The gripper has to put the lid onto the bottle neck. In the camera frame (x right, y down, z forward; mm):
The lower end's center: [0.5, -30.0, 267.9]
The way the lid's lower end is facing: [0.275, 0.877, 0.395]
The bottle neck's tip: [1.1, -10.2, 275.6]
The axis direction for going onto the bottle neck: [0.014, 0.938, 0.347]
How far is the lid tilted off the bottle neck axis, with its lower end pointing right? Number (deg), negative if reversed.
15

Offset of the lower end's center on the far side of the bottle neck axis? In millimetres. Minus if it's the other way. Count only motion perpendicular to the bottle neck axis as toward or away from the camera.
-0.4

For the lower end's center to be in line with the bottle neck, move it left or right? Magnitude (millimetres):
0.3 mm right

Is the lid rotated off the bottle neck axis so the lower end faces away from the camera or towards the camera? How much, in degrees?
4° away
